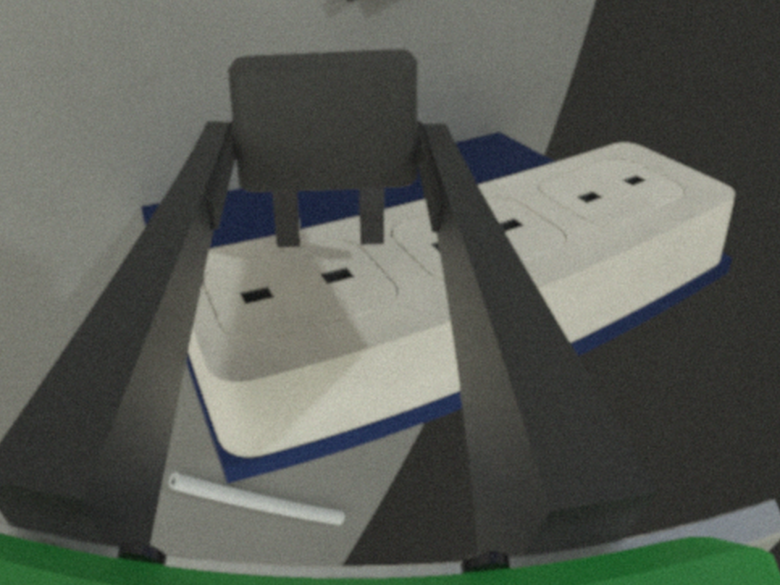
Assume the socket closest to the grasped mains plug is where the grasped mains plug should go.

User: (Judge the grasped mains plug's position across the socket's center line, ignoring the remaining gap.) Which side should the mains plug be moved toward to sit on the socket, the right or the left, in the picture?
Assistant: left

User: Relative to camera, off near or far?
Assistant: Far

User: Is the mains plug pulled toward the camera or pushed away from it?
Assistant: pushed

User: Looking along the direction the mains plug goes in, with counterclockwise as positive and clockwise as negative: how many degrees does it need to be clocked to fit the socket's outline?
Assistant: 22.6°

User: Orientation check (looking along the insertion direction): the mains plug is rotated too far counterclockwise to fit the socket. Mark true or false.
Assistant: False
